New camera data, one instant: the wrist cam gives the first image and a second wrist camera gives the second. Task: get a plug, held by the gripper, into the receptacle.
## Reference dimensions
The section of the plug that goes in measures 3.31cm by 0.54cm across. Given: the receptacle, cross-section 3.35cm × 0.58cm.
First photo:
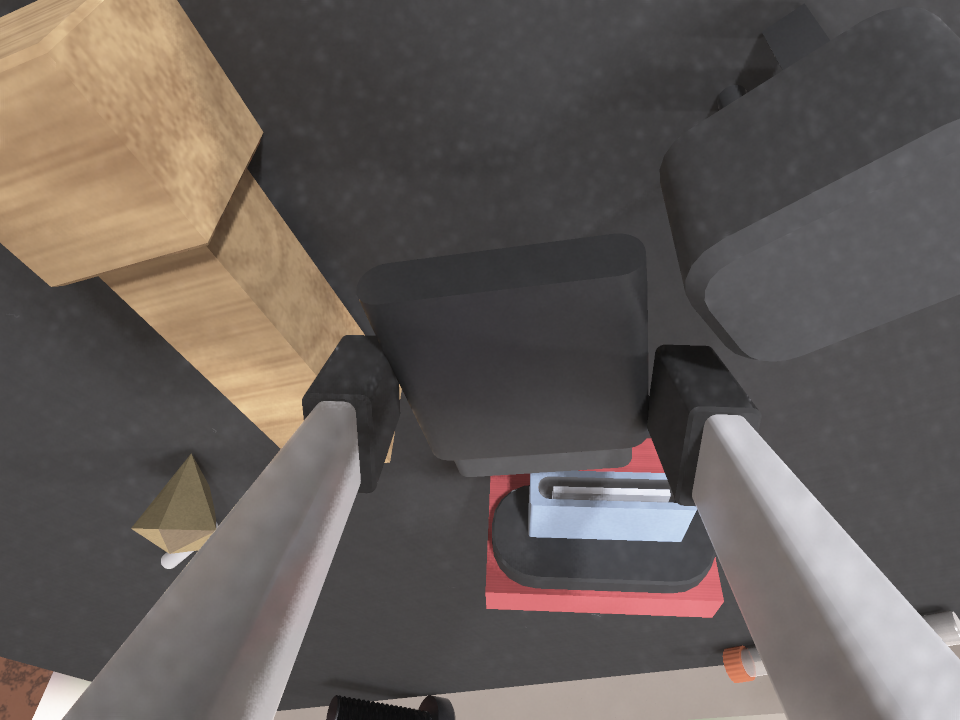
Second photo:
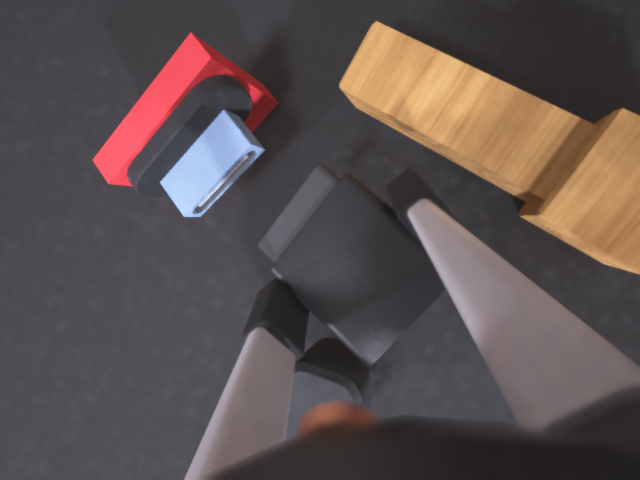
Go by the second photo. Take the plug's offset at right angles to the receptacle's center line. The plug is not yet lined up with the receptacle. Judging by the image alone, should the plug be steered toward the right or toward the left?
Toward the left
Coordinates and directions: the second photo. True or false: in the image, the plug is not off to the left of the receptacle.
True
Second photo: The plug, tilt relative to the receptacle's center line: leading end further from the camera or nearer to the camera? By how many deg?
4° further
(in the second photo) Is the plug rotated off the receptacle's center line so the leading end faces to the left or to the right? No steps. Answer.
Left
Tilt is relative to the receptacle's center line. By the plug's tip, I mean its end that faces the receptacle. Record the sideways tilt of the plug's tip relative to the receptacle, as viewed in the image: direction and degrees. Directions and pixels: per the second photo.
Left, 9°
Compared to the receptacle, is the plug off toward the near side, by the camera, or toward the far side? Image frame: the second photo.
Toward the near side, 14.2 mm.
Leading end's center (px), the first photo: (543, 460)
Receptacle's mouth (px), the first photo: (611, 489)
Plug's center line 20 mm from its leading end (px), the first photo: (527, 398)
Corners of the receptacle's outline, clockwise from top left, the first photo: (539, 476), (683, 480), (687, 503), (539, 498)
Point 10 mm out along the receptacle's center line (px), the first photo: (617, 466)
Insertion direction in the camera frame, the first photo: [0.03, 0.65, 0.76]
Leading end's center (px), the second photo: (289, 206)
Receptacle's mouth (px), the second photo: (224, 183)
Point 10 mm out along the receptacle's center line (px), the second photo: (239, 205)
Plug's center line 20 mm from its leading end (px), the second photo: (337, 250)
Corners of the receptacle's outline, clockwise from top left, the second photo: (250, 149), (259, 152), (200, 213), (189, 213)
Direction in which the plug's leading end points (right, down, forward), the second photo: [-0.72, -0.66, 0.22]
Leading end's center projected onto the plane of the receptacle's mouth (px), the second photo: (242, 145)
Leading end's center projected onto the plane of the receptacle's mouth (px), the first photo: (537, 521)
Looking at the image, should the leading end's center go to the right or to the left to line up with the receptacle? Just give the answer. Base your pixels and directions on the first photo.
Right
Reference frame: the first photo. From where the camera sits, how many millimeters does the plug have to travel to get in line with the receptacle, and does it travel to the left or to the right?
14.9 mm, to the right
